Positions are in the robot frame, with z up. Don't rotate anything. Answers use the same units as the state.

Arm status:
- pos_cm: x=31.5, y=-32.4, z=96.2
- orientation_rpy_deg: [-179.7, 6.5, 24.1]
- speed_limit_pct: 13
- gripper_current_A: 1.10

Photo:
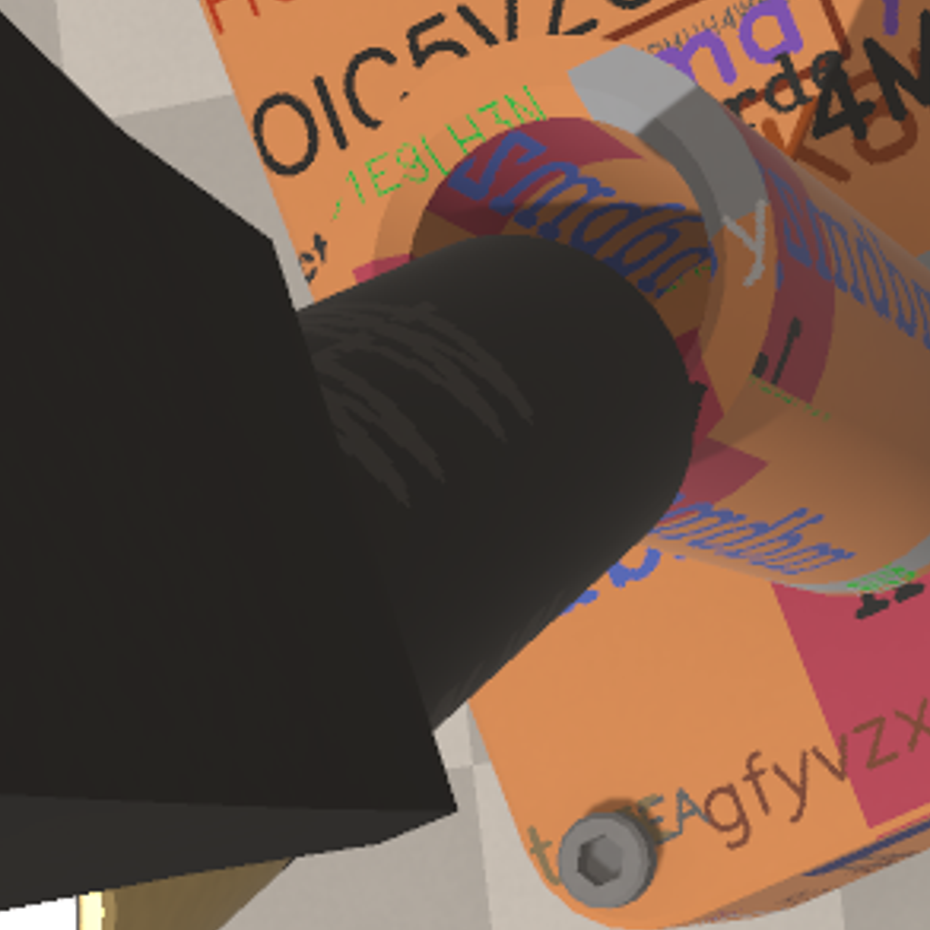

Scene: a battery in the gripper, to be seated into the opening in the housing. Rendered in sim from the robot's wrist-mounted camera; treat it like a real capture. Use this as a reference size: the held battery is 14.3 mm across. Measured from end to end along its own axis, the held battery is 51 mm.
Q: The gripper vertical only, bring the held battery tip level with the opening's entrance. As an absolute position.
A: x=31.5, y=-32.4, z=95.3
